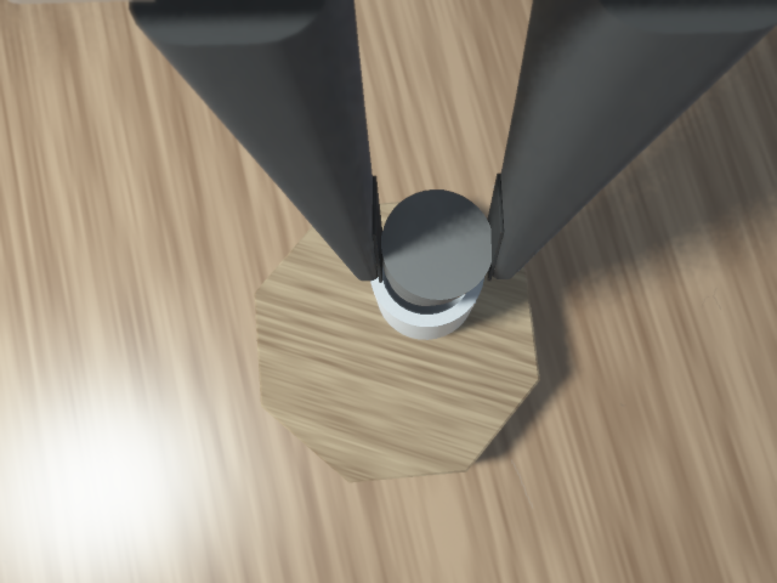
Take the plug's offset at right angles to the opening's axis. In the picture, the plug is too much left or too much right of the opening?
Too much left
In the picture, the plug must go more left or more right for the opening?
More right
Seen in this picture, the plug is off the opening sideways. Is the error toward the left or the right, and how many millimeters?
Toward the left, 0.6 mm
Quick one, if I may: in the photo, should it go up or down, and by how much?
Up, 0.7 mm
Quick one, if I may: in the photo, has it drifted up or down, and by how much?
Down, 0.7 mm
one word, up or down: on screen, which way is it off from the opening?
down
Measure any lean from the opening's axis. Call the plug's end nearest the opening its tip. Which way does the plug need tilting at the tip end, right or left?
Right
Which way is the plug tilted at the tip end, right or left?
Left
